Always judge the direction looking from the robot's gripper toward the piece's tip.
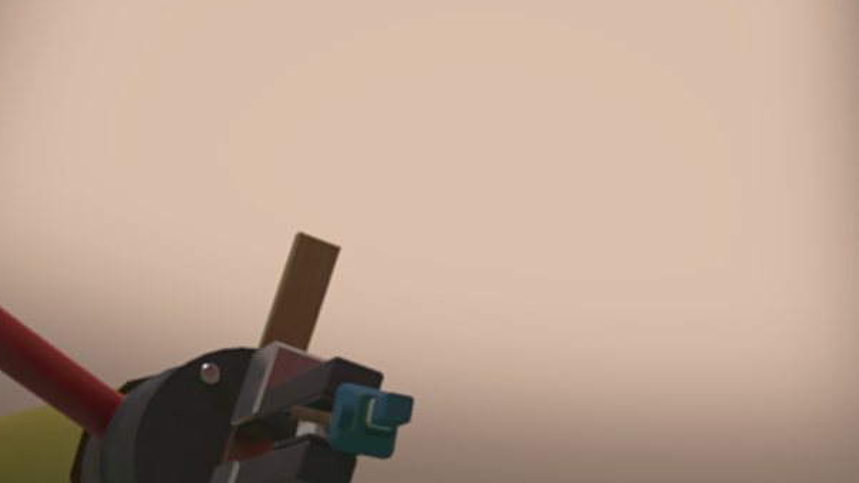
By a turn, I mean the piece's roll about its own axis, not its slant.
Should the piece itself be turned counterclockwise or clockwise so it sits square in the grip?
Counterclockwise
